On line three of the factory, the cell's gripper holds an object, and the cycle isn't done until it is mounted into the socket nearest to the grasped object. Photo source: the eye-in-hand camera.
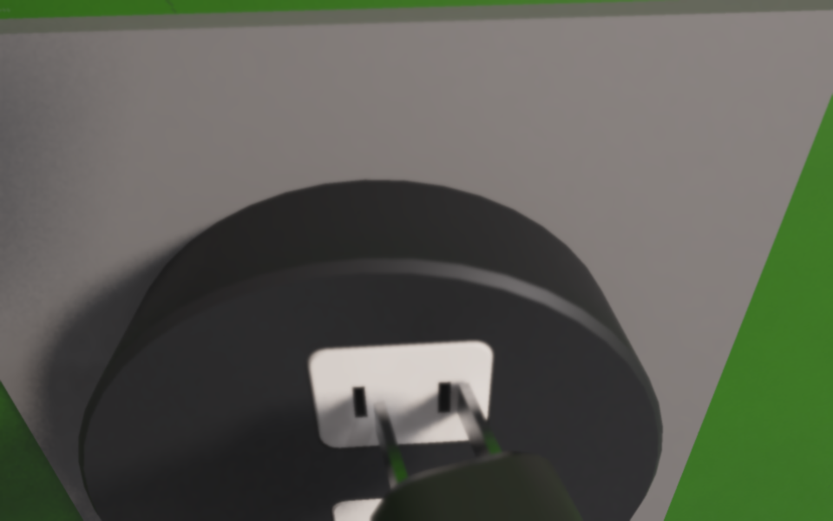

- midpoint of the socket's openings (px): (402, 399)
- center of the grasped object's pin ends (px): (421, 404)
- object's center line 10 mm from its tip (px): (442, 461)
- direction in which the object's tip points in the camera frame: [-0.27, -0.56, 0.78]
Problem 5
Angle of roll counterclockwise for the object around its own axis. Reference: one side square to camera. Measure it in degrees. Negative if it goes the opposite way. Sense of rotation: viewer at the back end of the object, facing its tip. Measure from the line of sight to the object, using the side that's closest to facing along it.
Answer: -14
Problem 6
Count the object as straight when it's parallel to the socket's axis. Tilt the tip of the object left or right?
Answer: Right
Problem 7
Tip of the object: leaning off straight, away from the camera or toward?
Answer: Toward
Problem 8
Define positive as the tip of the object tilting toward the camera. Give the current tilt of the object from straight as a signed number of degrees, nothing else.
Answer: 2
